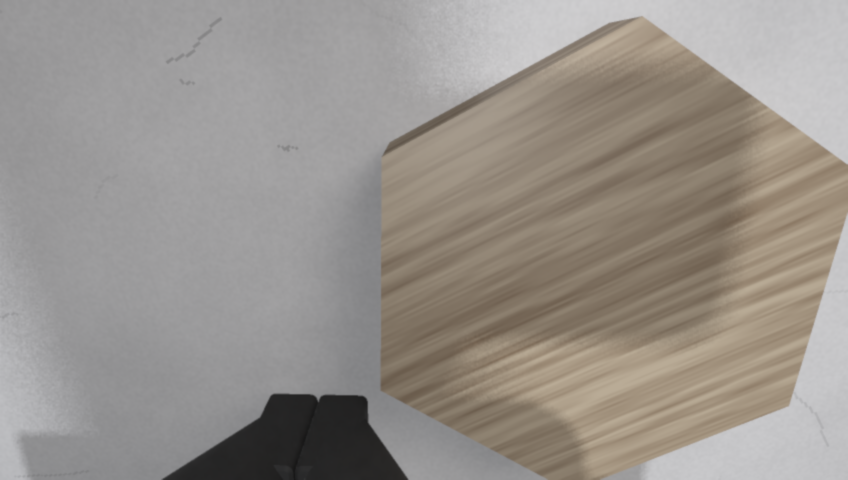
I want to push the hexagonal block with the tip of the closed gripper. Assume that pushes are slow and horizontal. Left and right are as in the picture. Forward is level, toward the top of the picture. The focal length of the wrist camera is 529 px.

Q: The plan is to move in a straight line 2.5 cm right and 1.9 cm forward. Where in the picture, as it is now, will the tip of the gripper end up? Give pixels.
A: (470, 335)

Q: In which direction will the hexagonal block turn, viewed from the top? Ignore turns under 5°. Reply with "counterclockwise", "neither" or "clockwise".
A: neither

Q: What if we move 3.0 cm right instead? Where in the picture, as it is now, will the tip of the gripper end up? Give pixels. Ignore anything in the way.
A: (497, 436)

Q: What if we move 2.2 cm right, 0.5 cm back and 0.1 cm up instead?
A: (448, 464)
